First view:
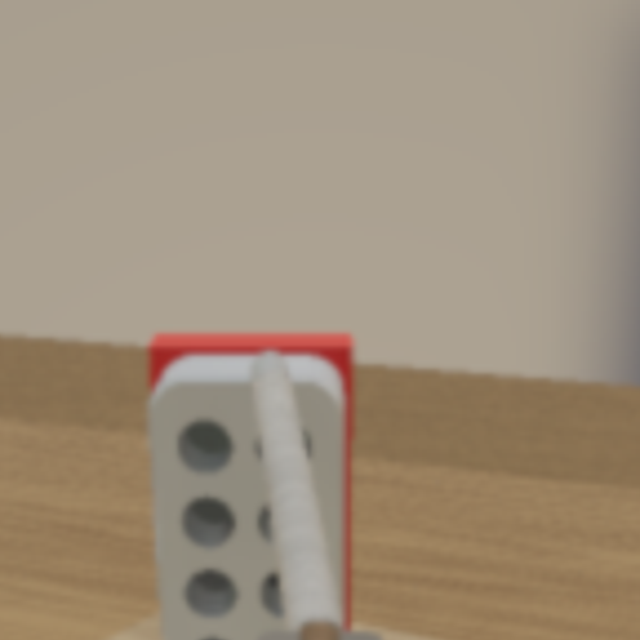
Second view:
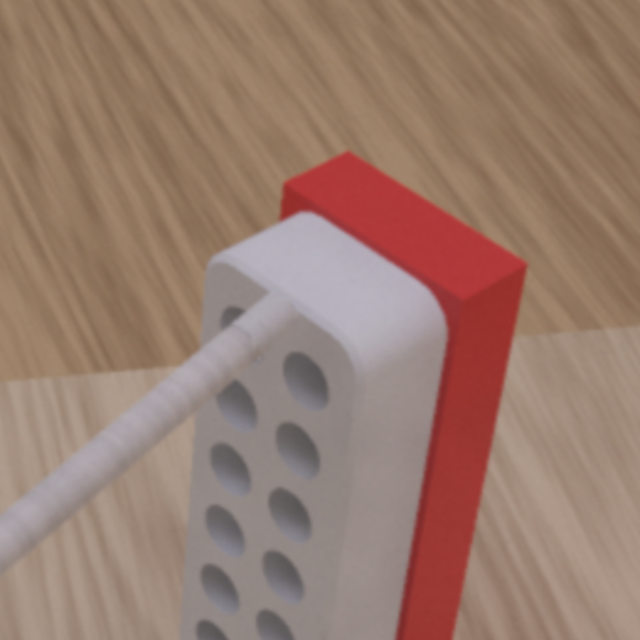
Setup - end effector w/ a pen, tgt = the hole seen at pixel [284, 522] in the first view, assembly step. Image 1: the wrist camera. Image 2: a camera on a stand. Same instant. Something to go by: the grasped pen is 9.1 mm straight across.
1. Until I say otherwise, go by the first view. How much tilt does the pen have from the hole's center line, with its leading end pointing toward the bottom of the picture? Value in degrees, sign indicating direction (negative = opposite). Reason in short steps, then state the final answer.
Leading end at (269, 368)
50 mm back along its center line: (283, 452)
If it were straight, that would be at (259, 417)
The difference has a component of 36.0 px toward the bottom of the picture
At about 4.76 px/mm, that's 36.0 / 4.76 = 7.6 mm
Its back end leans asin(7.6 / 50) = 9° that way, so its leading end points toward the top of the picture
=> -9

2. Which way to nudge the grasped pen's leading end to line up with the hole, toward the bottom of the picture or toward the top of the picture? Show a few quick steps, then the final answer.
Leading end at (269, 368), hole at (284, 522)
Gap along the axis ≈ 5.8 mm
Pushed straight in, it lands at (270, 364)
Its miss has a component of 158.3 px toward the top of the picture
Scale that way ≈ 3.86 px/mm
Offset = 158.3 / 3.86 = 41.0 mm
=> Down
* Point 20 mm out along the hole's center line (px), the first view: (282, 548)
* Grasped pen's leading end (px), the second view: (284, 308)
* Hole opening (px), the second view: (297, 450)
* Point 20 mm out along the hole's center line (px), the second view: (232, 489)
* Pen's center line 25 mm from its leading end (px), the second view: (204, 375)
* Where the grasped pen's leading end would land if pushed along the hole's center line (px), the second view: (304, 298)

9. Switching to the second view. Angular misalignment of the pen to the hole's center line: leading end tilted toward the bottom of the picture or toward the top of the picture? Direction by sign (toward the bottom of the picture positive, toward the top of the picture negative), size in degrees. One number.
-10

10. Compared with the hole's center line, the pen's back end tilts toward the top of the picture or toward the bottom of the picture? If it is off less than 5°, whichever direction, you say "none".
Down
